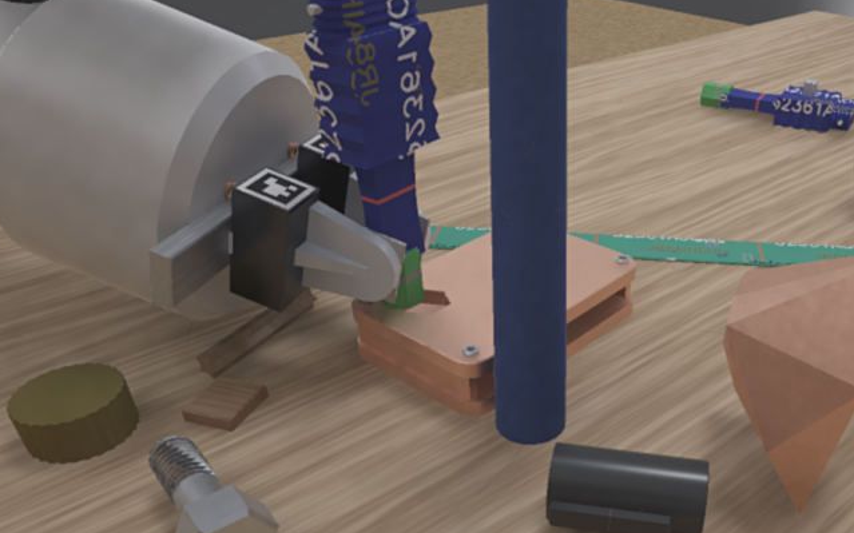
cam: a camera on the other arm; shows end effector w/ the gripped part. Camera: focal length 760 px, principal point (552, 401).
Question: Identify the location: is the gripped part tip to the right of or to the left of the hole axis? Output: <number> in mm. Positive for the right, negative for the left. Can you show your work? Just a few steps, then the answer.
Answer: Tip at (402, 299), hole at (425, 301)
Gap along the axis ≈ 0.2 mm
Pushed straight in, it lands at (402, 299)
Its miss has a component of 22.3 px to the left
Scale that way ≈ 3.2 px/mm
Offset = 22.3 / 3.2 = 7.0 mm
Final answer: -7.0
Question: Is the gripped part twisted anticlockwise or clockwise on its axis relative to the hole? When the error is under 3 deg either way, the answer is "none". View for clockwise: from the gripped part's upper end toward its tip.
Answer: anticlockwise
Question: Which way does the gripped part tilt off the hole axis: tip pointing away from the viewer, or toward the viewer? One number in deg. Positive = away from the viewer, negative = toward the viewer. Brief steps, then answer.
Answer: Tip at (402, 299)
50 mm back along its center line: (382, 141)
If it were straight, that would be at (382, 141)
The difference has a component of 0.0 px toward the viewer
At about 1.19 px/mm, that's 0.0 / 1.19 = 0.0 mm
Its upper end leans asin(0.0 / 50) = 0° that way
Final answer: 0
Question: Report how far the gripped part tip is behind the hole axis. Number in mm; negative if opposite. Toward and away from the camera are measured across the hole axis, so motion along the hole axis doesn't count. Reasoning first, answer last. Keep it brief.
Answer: Tip at (402, 299), hole at (425, 301)
Gap along the axis ≈ 0.2 mm
Pushed straight in, it lands at (402, 299)
Its miss has a component of 3.7 px away from the viewer
Scale that way ≈ 1.56 px/mm
Offset = 3.7 / 1.56 = 2.4 mm
Final answer: 2.4
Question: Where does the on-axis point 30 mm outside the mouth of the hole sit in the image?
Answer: (415, 211)
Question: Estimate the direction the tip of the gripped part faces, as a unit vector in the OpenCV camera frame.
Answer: [-0.01, 0.79, 0.61]
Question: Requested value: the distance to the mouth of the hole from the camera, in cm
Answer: 24.6 cm
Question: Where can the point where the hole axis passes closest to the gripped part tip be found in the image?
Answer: (424, 300)
